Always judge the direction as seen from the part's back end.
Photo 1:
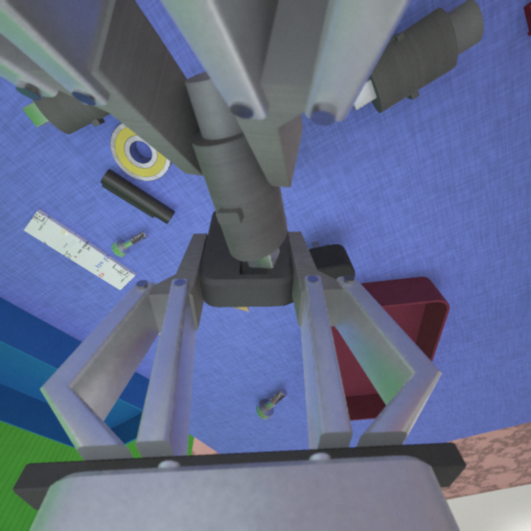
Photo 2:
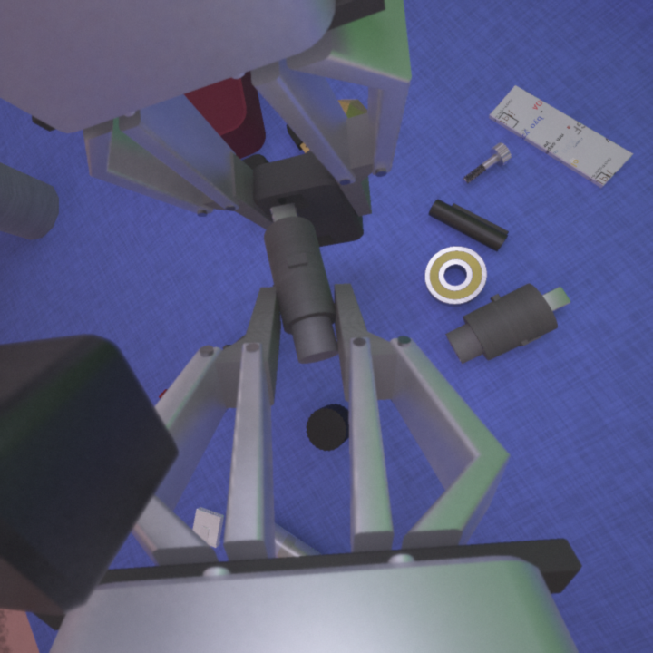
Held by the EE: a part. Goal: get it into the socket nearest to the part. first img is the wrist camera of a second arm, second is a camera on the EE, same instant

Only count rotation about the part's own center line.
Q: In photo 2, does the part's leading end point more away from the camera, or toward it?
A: Away
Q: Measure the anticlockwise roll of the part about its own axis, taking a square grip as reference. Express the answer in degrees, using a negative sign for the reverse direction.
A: 0
